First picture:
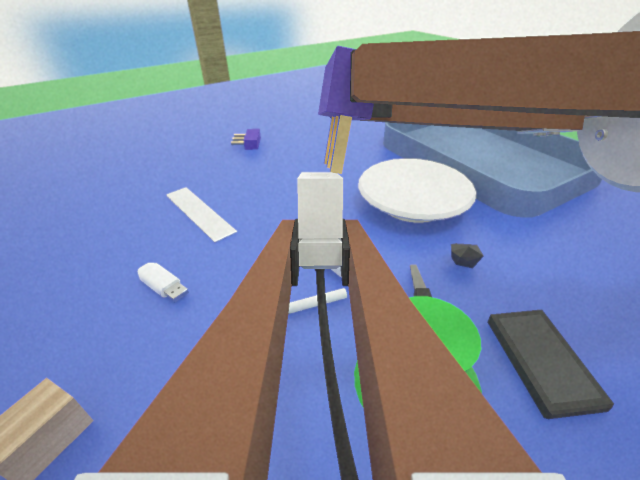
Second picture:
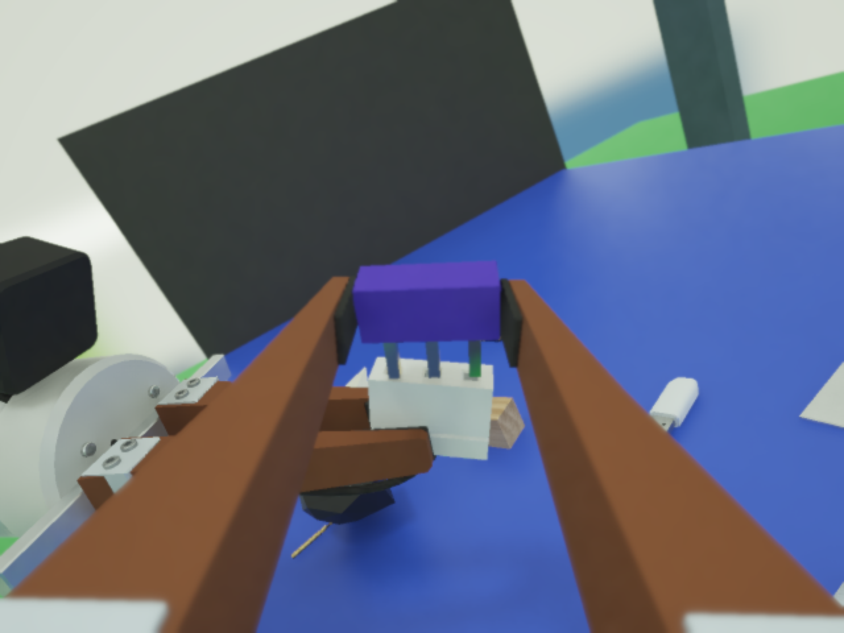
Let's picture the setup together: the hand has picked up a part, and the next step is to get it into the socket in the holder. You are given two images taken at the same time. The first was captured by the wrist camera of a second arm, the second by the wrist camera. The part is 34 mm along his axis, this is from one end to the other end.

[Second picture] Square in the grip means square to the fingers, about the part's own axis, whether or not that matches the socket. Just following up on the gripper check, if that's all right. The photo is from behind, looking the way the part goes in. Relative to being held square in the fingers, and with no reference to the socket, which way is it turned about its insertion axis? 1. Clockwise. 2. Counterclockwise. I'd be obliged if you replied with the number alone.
1
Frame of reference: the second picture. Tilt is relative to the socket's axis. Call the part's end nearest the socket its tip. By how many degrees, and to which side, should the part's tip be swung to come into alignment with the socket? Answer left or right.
5 degrees, left
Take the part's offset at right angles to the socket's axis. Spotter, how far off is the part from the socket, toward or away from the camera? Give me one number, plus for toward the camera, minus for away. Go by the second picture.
+4.4 mm
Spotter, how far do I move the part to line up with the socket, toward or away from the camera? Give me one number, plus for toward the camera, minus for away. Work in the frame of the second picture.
-4.4 mm
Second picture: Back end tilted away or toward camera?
toward
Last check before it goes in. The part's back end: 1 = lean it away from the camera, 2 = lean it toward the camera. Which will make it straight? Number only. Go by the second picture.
1
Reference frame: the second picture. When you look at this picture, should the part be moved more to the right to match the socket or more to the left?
left
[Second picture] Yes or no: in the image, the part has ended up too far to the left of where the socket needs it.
No
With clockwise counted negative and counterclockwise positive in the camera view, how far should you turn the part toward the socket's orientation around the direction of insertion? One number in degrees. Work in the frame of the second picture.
-3°
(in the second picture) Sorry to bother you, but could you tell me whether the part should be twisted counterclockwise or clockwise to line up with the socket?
Clockwise
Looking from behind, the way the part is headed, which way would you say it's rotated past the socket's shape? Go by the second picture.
Counterclockwise.
